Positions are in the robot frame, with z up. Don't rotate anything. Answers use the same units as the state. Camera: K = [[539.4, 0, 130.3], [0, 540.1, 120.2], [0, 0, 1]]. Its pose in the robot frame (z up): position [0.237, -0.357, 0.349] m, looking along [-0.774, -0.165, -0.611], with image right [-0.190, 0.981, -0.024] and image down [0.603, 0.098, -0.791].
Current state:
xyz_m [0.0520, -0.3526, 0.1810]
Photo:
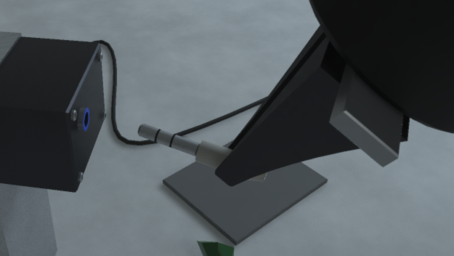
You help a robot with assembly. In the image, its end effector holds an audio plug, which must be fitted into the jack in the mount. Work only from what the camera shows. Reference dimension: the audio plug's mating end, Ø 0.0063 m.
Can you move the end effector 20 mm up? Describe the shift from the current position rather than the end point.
[0.0000, 0.0000, 0.0200]
